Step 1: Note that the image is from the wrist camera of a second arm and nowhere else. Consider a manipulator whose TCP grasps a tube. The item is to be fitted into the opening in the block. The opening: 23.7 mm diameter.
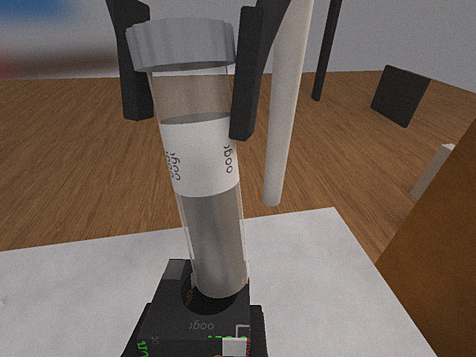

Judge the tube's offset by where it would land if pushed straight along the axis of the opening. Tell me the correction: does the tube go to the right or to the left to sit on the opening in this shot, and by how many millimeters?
To the left, 5.4 millimeters

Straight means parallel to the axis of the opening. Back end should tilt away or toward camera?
toward

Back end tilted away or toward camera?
away

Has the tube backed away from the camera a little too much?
Yes

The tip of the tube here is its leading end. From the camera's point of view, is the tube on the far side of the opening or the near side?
The far side

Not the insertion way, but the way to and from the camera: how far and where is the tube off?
3.0 mm too far from the camera

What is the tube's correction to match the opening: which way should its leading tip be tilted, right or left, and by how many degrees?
Left, 7 degrees

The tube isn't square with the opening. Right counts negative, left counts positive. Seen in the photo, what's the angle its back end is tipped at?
7°
